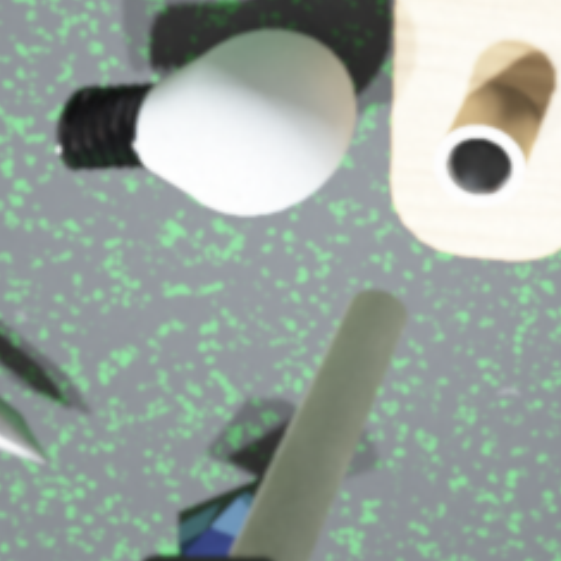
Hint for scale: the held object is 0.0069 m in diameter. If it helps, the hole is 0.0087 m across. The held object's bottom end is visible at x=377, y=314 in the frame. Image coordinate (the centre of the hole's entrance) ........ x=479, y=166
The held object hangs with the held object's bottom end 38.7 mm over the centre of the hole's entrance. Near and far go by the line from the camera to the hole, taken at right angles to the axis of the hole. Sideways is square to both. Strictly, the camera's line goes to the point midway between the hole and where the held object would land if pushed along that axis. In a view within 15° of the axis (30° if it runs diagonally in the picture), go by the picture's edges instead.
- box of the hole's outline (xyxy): [449, 139, 509, 193]
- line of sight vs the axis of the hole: 37 degrees
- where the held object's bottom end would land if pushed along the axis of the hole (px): x=472, y=115

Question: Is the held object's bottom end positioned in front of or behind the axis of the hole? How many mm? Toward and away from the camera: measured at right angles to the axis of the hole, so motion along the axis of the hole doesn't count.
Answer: 7 mm in front

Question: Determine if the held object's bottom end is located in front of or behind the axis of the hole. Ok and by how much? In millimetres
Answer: 7 mm in front

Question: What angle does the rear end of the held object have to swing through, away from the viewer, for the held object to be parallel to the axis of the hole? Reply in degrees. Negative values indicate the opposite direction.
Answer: -4

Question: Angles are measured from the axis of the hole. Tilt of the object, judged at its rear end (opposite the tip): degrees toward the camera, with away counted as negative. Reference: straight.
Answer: -4°
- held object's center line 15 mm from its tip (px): x=325, y=430
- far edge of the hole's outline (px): x=468, y=190
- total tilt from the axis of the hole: 4 degrees
